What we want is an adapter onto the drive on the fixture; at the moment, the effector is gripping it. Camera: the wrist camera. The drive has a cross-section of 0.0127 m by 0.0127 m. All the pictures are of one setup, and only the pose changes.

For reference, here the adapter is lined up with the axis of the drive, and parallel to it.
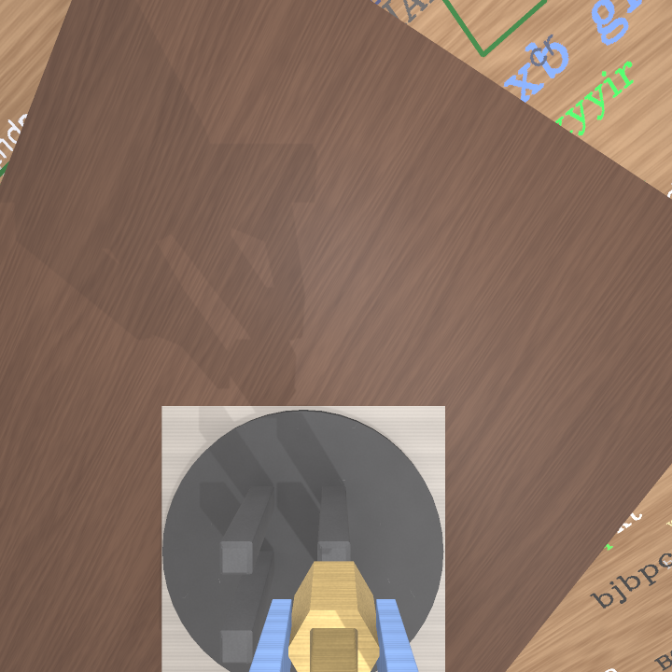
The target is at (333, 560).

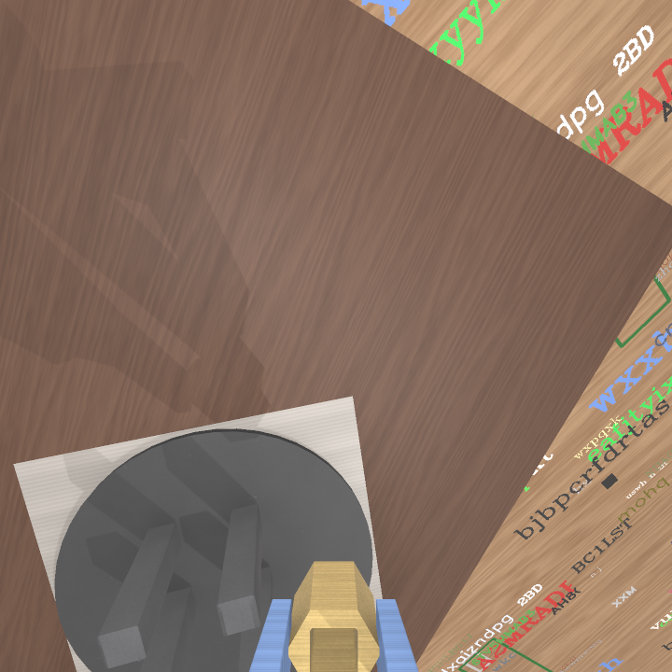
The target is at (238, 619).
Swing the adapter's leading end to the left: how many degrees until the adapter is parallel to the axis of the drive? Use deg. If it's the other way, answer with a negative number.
9

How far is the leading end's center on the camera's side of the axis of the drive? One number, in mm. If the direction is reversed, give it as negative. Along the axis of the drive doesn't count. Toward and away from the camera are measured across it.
8.7

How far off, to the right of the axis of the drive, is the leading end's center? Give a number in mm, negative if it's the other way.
31.9

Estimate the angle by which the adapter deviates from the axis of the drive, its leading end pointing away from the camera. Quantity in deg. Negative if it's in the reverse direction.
8

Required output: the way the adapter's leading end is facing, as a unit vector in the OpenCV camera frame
[0.00, 0.00, 1.00]

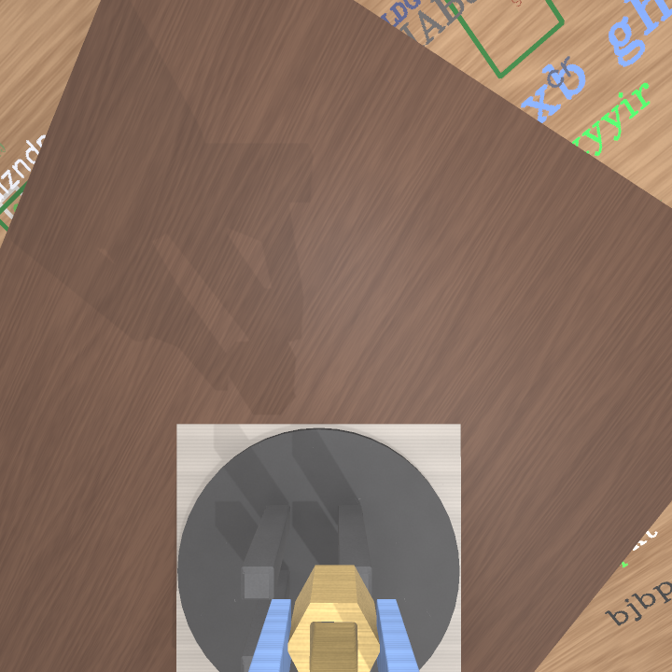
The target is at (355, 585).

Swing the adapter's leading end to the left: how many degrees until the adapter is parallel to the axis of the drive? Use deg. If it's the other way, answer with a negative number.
1

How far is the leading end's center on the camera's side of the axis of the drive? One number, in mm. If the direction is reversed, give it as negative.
7.7

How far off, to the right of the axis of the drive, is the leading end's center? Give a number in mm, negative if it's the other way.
-7.7

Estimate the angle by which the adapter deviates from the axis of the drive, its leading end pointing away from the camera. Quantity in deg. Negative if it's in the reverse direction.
7

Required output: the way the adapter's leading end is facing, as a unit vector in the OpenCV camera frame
[0.02, 0.13, 0.99]

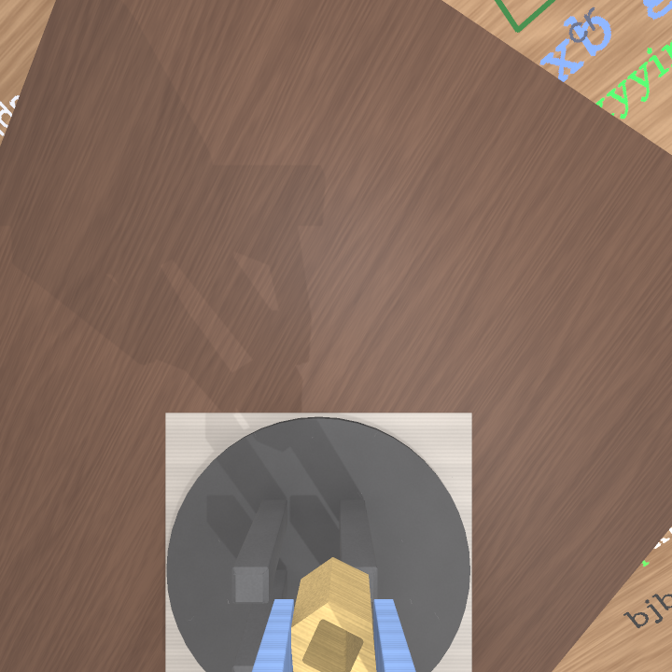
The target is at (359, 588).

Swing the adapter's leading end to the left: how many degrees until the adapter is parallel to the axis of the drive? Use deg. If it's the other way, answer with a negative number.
3

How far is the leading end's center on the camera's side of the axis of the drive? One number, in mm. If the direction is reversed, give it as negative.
0.5

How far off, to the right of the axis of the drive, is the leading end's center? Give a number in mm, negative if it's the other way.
-8.0

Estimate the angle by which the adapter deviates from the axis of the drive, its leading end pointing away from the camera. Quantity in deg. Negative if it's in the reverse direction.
2

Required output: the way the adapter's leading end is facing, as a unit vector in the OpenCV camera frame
[0.05, 0.03, 1.00]

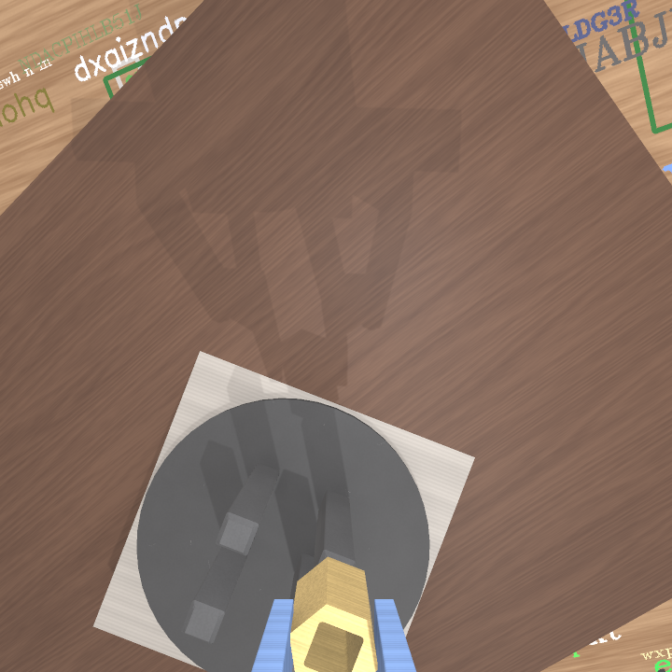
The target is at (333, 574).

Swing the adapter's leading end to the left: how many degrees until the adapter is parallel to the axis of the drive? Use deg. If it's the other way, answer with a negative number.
0

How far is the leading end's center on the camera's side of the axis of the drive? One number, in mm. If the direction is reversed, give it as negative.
-0.1

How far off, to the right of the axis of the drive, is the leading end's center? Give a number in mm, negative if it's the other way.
0.1

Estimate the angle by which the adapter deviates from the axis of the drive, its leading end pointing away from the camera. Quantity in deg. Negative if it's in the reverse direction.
0

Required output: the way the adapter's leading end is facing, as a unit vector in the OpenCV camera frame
[0.00, 0.01, 1.00]

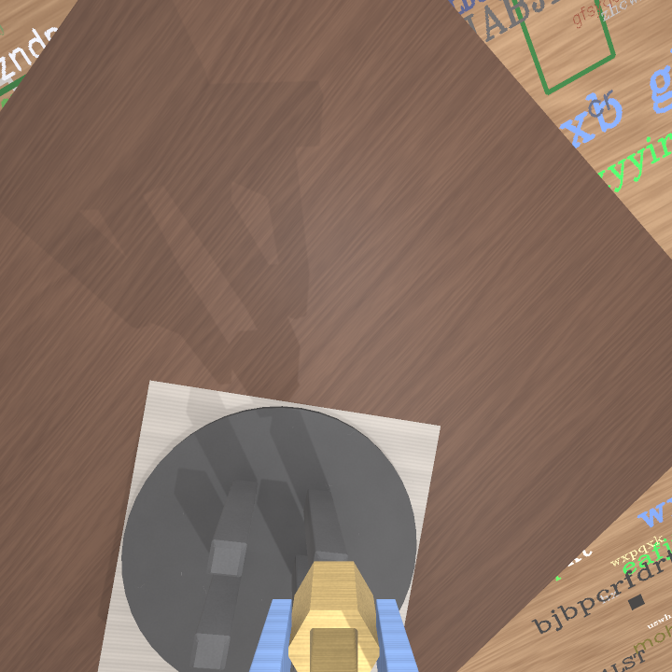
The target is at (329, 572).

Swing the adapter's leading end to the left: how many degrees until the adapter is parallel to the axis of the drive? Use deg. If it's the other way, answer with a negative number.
7

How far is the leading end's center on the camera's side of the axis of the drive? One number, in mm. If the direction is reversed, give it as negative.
1.7

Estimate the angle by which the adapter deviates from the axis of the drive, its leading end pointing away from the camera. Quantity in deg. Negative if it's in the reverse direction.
3

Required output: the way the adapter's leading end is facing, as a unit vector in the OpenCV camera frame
[0.00, 0.00, 1.00]

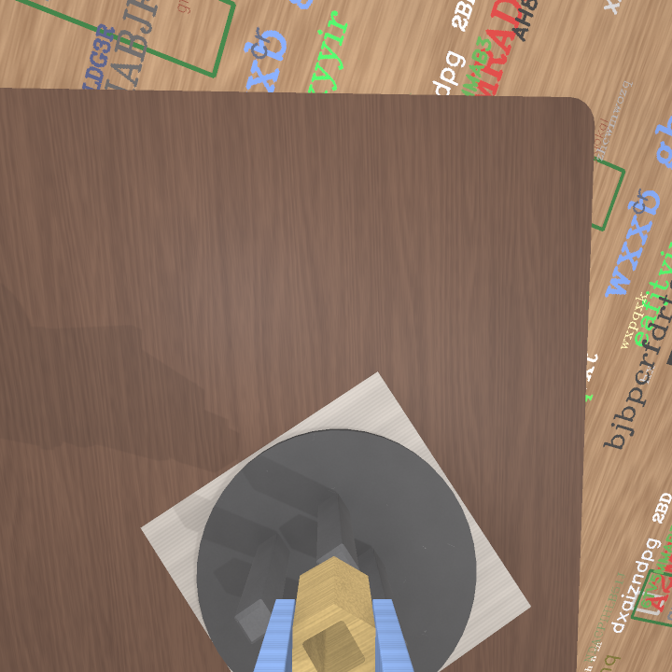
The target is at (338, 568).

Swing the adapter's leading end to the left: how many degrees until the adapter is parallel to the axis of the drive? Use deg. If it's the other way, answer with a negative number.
2

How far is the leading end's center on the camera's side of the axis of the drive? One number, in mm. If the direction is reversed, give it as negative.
3.4

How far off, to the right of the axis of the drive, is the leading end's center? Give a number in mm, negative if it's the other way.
-2.0

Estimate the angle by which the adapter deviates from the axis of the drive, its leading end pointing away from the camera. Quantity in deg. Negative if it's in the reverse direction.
-2

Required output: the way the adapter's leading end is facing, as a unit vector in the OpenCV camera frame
[0.00, 0.00, 1.00]

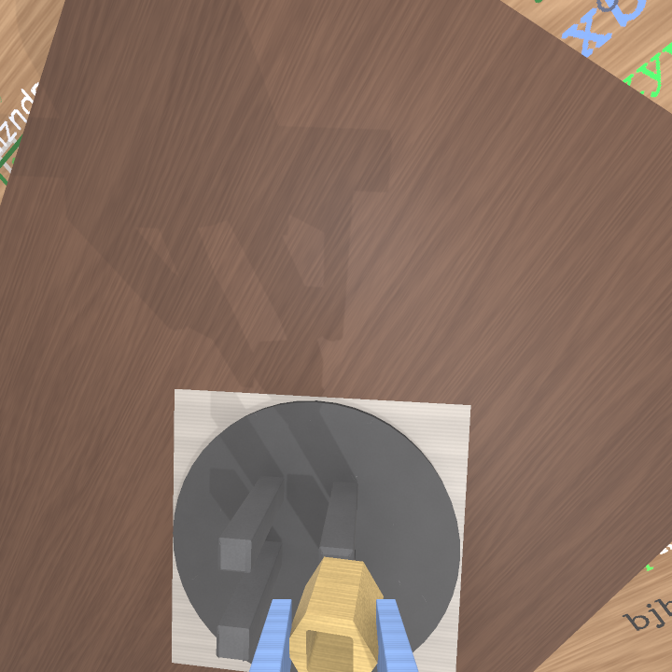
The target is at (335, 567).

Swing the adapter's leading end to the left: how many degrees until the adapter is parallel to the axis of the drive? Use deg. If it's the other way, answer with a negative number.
5

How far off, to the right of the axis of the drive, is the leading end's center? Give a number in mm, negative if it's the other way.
3.8

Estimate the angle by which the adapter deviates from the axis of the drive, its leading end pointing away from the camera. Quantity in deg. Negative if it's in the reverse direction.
-4

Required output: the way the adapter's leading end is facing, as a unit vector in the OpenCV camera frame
[0.19, -0.12, 0.97]
